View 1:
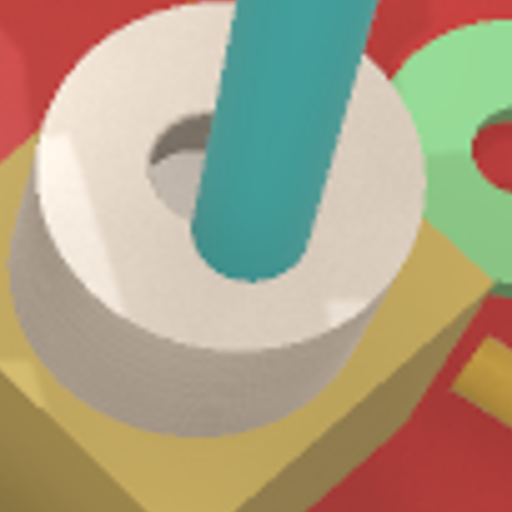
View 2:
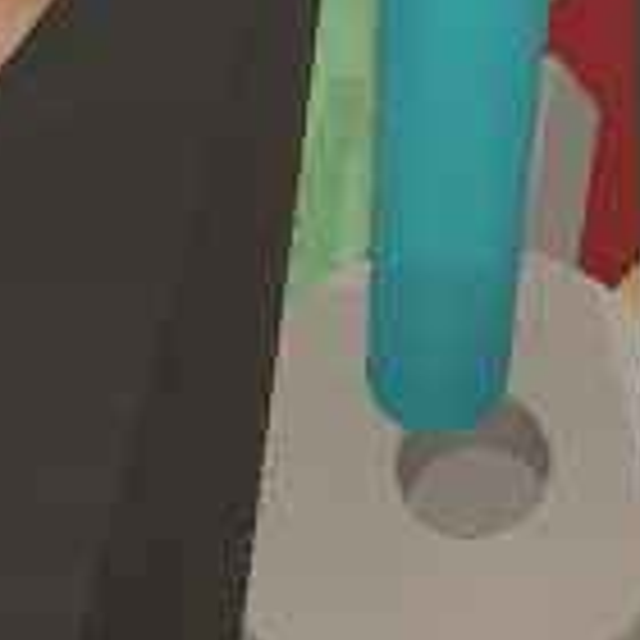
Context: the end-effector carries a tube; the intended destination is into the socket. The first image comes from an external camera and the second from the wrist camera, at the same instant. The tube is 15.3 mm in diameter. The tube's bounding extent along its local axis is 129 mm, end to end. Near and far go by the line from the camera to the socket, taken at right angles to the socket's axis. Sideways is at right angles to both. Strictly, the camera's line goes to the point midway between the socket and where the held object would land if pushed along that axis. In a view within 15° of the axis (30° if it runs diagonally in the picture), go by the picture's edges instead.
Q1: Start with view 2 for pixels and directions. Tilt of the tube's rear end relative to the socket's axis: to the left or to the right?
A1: right
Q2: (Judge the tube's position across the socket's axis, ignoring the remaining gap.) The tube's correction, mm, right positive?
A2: 3.0 mm
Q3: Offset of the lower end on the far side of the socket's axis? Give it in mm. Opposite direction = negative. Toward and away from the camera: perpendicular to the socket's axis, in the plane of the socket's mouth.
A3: 10.0
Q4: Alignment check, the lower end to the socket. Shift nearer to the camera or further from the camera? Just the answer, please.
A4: nearer
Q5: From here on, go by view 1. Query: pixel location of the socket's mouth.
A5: [211, 166]
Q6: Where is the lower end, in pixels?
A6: [251, 228]
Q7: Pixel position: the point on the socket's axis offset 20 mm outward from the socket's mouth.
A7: [239, 96]
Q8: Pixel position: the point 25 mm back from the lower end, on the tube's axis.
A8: [271, 144]
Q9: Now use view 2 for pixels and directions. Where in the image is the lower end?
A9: [438, 368]
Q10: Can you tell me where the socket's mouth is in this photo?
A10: [473, 457]
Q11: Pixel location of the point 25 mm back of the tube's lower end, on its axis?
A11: [448, 216]
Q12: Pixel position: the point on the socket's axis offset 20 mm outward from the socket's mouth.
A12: [465, 338]
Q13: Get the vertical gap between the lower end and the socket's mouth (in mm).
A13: 0.8 mm
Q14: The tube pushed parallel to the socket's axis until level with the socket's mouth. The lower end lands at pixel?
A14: [438, 373]
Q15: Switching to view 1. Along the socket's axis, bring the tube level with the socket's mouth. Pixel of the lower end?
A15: [249, 231]
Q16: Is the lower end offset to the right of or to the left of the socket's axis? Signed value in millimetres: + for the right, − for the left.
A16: 7.9
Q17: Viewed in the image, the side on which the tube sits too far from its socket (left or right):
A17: Right
